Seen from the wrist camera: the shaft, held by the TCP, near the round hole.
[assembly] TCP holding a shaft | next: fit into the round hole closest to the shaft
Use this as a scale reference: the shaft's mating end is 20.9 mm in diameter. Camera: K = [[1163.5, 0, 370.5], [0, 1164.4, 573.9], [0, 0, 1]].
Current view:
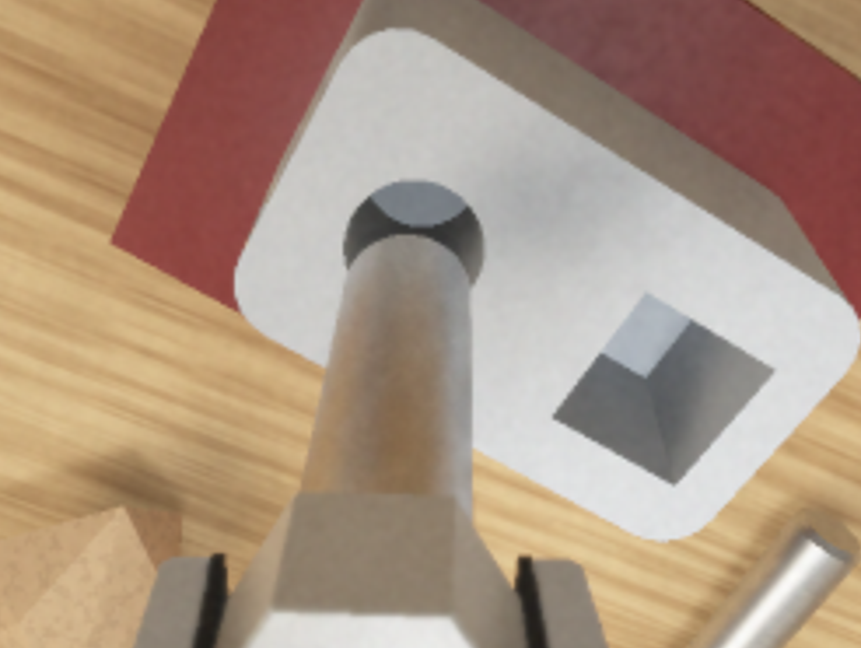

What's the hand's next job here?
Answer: It's lined up and straight, so push it straight in.
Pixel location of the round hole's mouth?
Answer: [413, 250]
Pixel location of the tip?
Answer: [407, 292]
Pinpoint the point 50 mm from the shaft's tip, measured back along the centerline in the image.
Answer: [391, 445]
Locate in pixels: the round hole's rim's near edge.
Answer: [421, 180]
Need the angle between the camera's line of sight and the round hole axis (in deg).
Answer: 21°
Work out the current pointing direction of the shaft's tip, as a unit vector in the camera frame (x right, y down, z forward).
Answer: [0.07, -0.59, 0.80]
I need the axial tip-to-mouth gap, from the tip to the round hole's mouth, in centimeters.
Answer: 1.90 cm
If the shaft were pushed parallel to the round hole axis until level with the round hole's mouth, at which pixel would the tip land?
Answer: [411, 250]
